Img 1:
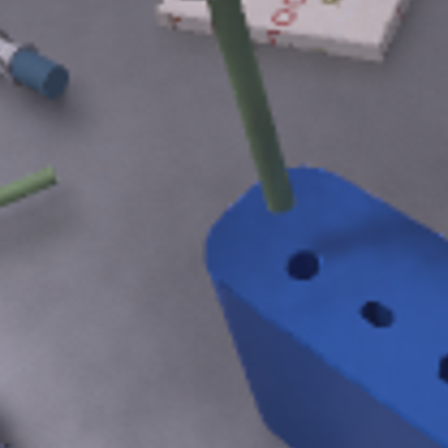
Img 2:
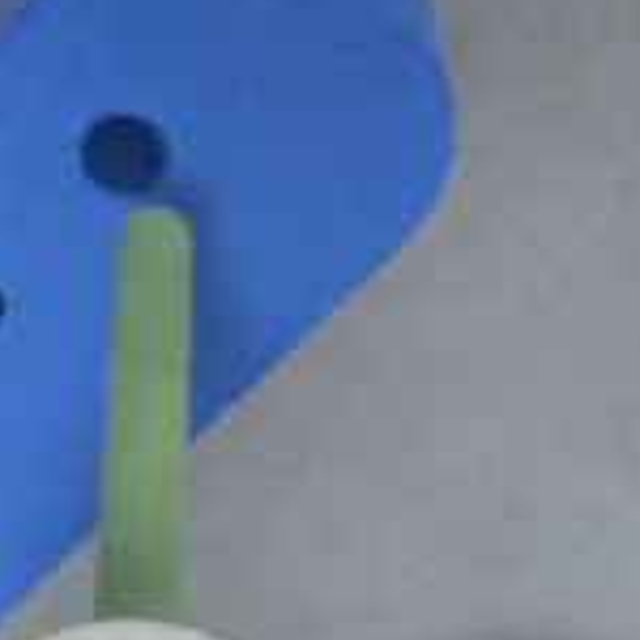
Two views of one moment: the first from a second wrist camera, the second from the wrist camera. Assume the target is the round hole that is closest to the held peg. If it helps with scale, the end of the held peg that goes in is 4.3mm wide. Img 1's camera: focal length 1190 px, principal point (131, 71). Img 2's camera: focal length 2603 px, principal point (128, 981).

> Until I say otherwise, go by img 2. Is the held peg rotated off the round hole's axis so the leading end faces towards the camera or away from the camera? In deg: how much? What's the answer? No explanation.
0°
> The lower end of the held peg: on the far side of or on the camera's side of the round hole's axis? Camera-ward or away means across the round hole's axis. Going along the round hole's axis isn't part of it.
Camera's side
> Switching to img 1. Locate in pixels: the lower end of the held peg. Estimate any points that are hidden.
(280, 202)
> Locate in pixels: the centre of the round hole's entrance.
(303, 265)
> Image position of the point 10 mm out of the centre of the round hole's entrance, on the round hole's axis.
(292, 226)
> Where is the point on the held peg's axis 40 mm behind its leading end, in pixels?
(227, 14)
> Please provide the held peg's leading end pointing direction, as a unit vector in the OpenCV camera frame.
[0.26, 0.68, 0.69]
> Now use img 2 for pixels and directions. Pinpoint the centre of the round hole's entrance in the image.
(121, 158)
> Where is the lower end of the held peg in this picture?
(154, 241)
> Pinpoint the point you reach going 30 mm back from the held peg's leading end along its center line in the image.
(142, 520)
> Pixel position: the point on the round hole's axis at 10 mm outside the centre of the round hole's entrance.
(120, 232)
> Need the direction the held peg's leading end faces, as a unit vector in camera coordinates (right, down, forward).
[0.03, -0.68, 0.74]
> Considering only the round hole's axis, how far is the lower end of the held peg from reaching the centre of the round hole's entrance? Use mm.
13.5 mm
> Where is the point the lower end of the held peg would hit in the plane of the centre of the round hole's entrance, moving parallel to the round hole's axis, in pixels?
(153, 139)
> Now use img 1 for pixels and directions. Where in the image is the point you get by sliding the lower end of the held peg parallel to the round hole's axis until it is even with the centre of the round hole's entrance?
(295, 255)
